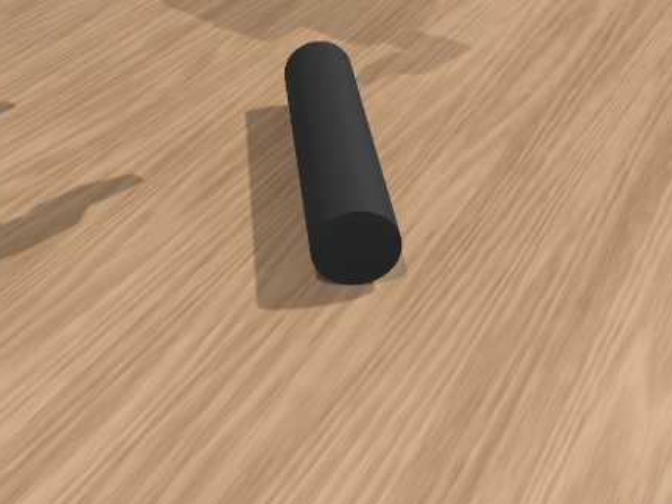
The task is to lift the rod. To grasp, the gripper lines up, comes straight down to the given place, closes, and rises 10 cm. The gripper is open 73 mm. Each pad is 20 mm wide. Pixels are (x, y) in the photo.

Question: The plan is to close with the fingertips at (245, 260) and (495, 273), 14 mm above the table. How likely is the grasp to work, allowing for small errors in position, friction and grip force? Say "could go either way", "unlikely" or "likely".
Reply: unlikely
